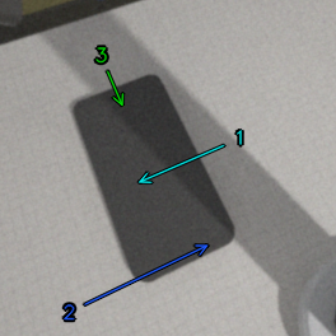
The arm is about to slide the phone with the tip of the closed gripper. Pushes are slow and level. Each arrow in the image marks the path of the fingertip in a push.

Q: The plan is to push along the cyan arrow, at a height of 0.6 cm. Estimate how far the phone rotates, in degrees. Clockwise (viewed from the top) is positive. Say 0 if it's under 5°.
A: 27
